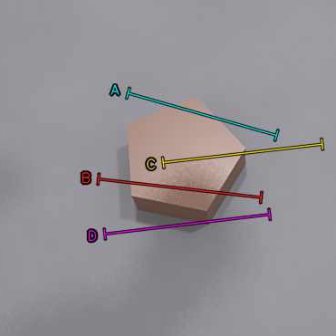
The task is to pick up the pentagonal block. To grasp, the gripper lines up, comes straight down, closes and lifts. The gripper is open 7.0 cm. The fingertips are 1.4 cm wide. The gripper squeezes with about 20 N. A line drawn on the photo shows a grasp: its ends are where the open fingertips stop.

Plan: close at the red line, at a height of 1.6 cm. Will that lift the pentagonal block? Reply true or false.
true
